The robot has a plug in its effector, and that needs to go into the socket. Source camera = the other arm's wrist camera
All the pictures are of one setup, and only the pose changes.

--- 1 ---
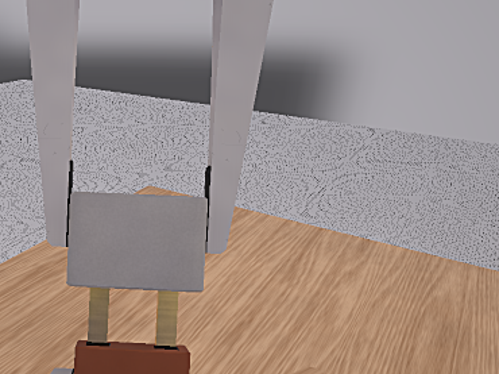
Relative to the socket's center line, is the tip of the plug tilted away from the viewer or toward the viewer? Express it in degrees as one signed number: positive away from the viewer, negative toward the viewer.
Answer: 0
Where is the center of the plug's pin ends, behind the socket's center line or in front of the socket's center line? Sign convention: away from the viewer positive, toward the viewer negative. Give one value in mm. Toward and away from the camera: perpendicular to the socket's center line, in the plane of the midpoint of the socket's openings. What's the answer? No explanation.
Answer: -0.1
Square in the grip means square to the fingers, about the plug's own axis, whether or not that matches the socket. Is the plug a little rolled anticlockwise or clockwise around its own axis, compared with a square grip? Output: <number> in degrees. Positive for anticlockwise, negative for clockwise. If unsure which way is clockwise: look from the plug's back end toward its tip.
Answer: 0
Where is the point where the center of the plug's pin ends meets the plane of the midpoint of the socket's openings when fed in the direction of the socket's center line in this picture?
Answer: (131, 345)

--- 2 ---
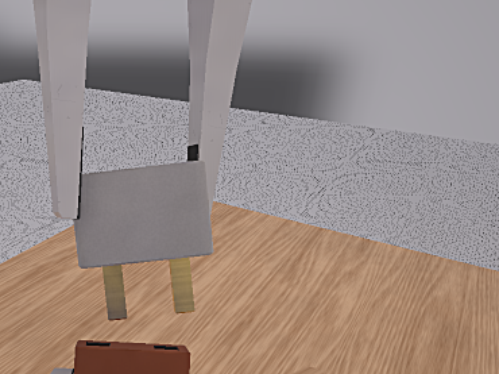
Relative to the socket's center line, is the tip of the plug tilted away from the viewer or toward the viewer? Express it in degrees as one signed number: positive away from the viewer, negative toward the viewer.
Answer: +3
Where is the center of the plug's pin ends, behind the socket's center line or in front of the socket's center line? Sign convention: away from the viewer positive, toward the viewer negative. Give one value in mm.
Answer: +3.5
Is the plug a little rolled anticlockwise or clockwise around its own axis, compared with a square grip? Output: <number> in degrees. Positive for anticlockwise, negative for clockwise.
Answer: -27
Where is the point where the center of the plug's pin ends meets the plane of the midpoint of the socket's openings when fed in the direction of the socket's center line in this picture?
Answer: (149, 344)
